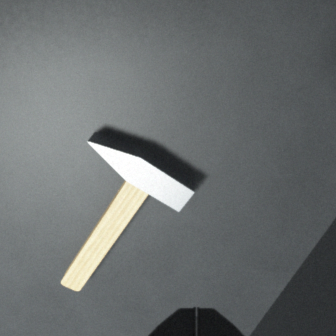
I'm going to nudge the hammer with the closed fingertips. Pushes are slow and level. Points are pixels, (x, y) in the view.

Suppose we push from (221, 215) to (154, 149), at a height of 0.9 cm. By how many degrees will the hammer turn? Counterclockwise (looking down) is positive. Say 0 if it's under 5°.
41
